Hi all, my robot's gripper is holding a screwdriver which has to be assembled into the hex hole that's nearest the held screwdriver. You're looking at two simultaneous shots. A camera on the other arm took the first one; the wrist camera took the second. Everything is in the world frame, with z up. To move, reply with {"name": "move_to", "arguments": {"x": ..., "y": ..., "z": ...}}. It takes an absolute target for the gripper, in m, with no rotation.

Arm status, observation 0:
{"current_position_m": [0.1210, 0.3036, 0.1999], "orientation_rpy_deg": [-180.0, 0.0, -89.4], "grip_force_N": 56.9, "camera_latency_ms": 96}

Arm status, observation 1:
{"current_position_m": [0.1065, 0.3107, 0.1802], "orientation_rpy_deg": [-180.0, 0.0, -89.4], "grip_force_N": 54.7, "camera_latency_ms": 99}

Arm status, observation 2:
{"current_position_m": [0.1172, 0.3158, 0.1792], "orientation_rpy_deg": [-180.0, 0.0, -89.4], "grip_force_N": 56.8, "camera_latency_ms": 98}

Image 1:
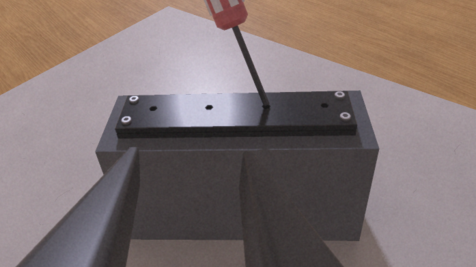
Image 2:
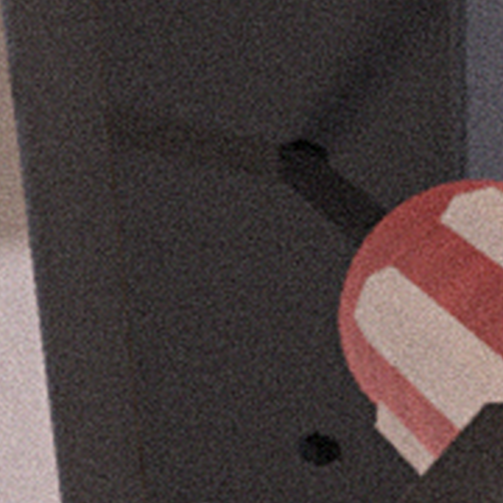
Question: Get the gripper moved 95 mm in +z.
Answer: {"name": "move_to", "arguments": {"x": 0.1172, "y": 0.3158, "z": 0.2742}}
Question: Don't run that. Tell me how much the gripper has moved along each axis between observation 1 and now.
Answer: [0.0107, 0.0051, -0.0010]
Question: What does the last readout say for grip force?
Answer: 56.8 N
